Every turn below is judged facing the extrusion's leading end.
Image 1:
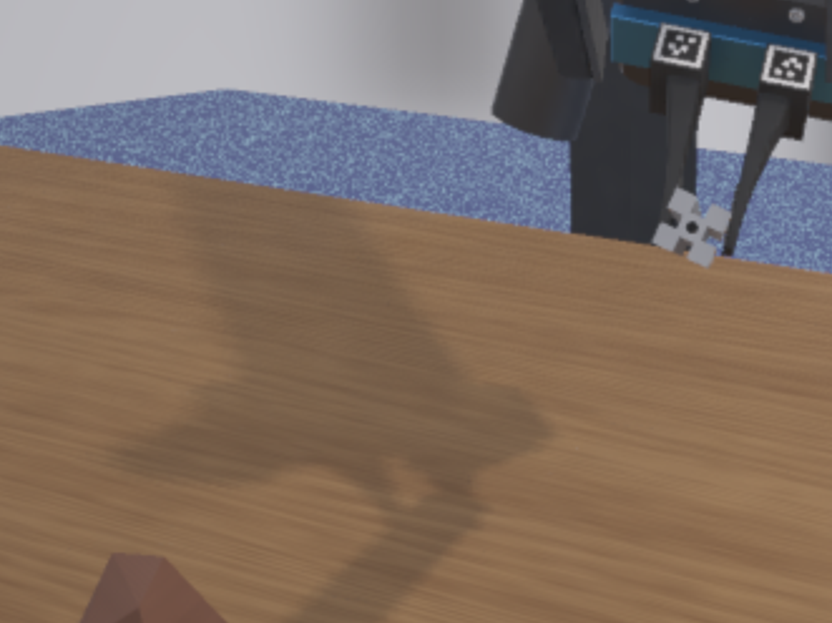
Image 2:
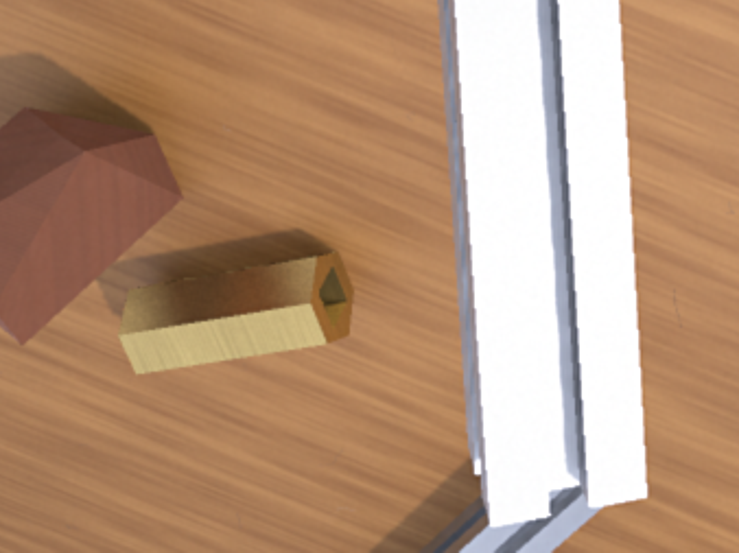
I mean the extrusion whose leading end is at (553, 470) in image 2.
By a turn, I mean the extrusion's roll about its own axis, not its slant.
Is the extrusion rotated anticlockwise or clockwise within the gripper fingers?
Clockwise
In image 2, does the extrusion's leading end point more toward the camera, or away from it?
Away
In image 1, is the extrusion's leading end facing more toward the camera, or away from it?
Toward
